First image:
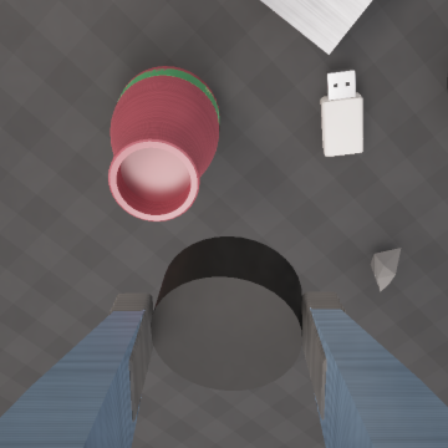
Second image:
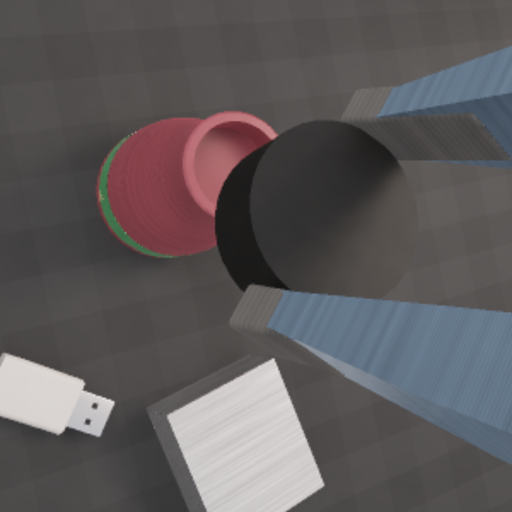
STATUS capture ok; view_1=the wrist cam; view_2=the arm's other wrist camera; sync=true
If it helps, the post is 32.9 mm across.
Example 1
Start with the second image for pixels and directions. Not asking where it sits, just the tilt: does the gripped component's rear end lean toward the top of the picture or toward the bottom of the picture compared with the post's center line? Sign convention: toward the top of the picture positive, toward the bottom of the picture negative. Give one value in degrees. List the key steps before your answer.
Leading end at (298, 228)
10 mm back along its center line: (321, 219)
If it were straight, that would be at (321, 225)
The difference has a component of 5.1 px toward the top of the picture
At about 4.99 px/mm, that's 5.1 / 4.99 = 1.0 mm
Its rear end leans asin(1.0 / 10) = 6° that way, so its leading end points toward the bottom of the picture
=> 6
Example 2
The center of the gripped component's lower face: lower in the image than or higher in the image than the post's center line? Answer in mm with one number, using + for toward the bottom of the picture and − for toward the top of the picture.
18.2
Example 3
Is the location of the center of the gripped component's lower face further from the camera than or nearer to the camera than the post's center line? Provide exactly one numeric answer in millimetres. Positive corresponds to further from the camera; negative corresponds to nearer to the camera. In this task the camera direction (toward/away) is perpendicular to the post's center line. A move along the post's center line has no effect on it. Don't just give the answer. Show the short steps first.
The second image: leading end at (298, 228), post at (239, 166)
The first image: leading end at (232, 294), post at (153, 182)
Let g be the gap along the axis, d the offset away from the second image's camera, and s the offset downward in the second image
s ≈ 18.2 mm
In the second image it looks 7.2 mm out along the axis: 0.41 g + 0.91 d - 0.08 s = 7.2
In the first image it looks 24.0 mm out along the axis: 0.44 g - 0.41 d - 0.8 s = 24.0
Solving: g = 68.0 mm, d = -21.1 mm
=> -21.1
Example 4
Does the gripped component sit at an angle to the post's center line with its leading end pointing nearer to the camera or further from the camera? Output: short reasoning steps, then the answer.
If it were straight, the gripped component would be seen about 27° from end-on
It's seen about 29° from end-on
Its rear end leans 29 - 27 = 2° further from the camera, so its leading end points nearer to the camera
=> Nearer
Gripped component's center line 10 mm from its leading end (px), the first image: (228, 318)
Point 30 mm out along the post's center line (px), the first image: (144, 223)
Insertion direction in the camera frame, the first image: [-0.02, -0.53, 0.85]
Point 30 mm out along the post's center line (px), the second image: (284, 151)
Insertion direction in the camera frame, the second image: [-0.56, 0.10, 0.82]
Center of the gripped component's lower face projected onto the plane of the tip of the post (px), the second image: (188, 246)
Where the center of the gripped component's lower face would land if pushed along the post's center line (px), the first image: (230, 183)
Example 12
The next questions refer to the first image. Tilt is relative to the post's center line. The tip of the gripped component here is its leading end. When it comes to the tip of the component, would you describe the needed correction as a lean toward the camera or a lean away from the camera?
Away
